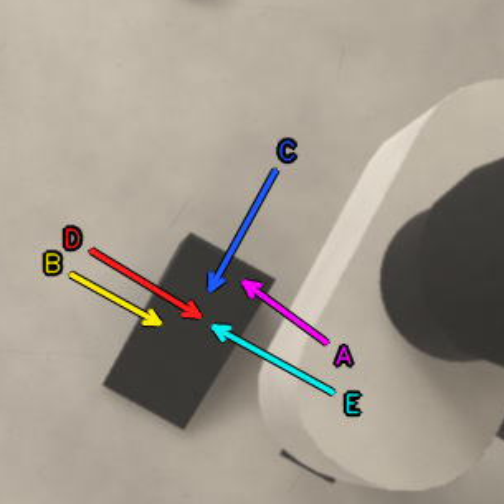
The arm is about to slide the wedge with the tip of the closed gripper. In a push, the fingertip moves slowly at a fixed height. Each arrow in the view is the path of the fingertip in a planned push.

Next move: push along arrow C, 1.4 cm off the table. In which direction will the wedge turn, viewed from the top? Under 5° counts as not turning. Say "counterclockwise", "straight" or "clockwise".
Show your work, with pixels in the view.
The push goes from (275, 171) to (210, 288).
In the view, it goes mostly down.
The center of mass is at (196, 313).
The push's line passes through the center of mass.
Pushing down, through the center of mass, slides it with almost no turn.
Answer: straight
